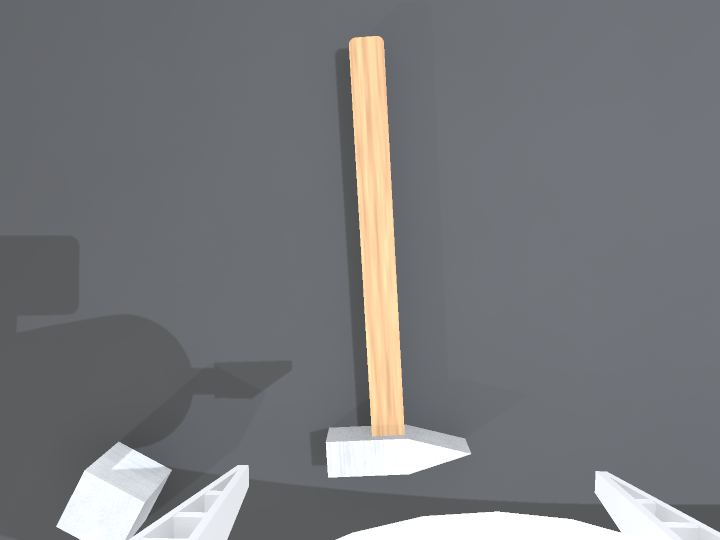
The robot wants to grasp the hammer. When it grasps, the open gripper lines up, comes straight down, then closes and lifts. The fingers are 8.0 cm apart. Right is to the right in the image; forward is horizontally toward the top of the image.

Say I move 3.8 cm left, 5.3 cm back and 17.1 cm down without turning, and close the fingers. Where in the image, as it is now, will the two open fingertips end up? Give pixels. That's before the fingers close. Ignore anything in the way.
(259, 418) and (398, 420)

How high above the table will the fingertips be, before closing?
0.5 cm

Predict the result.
A finger hits the hammer on the way in.

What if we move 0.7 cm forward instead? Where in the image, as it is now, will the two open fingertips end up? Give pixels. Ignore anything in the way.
(248, 445) and (596, 450)

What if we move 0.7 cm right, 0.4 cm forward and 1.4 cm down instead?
(290, 436) and (601, 441)

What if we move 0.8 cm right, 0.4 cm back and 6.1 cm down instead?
(315, 402) and (545, 405)
